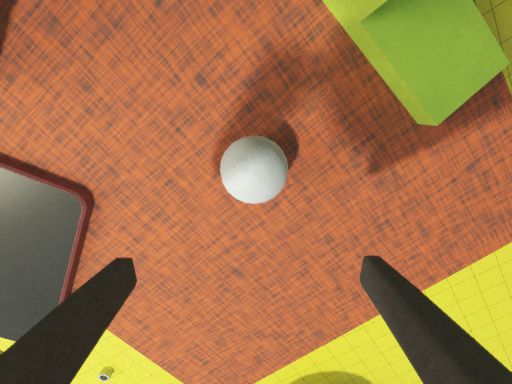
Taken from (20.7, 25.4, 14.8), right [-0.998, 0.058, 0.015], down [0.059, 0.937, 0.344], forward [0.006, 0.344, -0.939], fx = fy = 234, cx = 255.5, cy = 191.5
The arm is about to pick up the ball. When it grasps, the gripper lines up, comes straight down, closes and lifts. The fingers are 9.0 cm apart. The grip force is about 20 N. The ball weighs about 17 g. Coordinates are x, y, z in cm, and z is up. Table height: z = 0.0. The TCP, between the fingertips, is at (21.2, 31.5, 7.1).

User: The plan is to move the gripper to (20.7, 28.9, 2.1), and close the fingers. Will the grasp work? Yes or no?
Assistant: Yes
